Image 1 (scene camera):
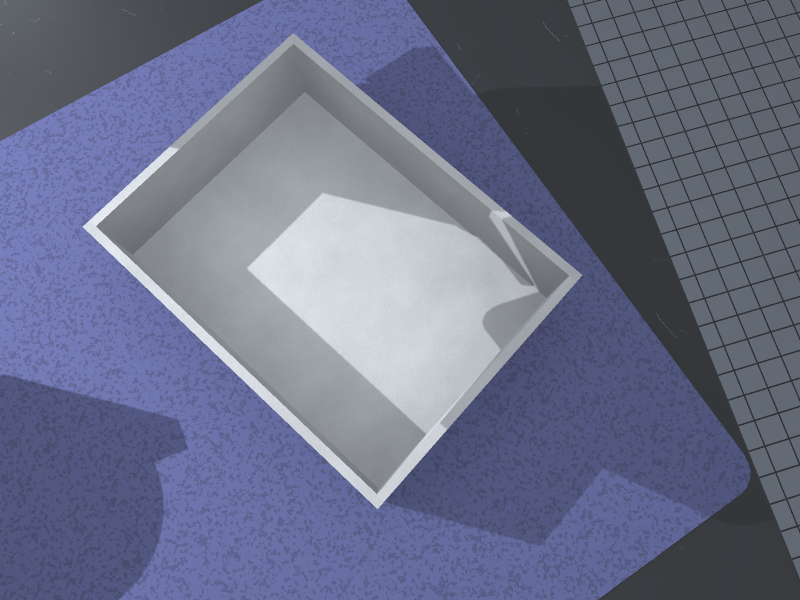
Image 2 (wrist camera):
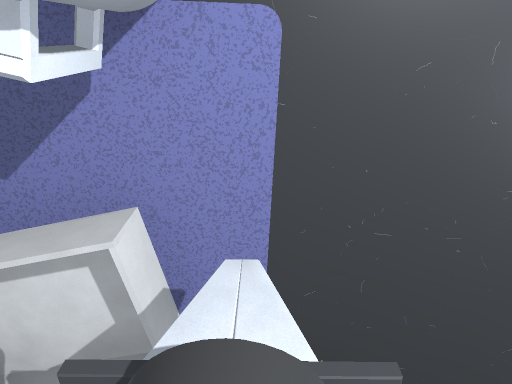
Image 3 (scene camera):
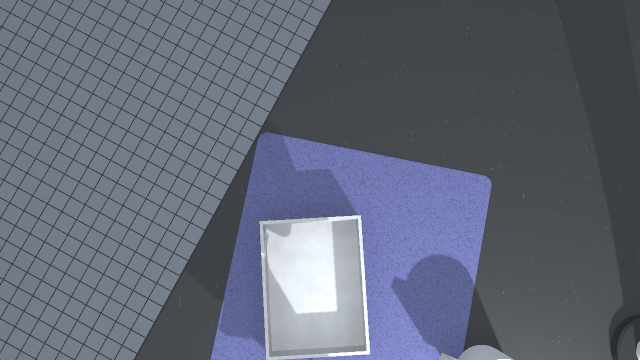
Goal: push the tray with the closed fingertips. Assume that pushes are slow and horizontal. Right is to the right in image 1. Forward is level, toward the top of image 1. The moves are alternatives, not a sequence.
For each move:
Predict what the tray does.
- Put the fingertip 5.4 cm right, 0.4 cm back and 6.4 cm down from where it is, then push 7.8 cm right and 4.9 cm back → It slides along with almost no turn.
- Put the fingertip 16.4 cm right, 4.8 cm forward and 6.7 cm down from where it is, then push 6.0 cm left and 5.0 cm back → It slides, and turns counterclockwise by about 25° (seen from above).
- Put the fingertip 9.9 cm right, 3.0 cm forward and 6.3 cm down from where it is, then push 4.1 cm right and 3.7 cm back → It slides, and turns clockwise by about 10° (seen from above).
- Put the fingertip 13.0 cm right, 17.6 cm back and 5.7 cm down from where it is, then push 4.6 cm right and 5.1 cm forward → It slides, and turns counterclockwise by about 15° (seen from above).
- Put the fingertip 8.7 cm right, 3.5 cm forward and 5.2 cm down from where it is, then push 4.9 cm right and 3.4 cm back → It slides, and turns clockwise by about 10° (seen from above).
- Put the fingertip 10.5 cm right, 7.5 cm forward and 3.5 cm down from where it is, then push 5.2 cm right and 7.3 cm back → It slides, and turns clockwise by about 10° (seen from above).
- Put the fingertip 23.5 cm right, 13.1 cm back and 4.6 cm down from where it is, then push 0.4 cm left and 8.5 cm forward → It slides, and turns counterclockwise by about 30° (seen from above).
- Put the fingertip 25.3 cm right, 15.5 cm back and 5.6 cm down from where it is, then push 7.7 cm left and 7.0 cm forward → It slides along with almost no turn.
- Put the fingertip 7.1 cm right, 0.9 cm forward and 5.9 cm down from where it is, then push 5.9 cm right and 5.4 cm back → It slides along with almost no turn.
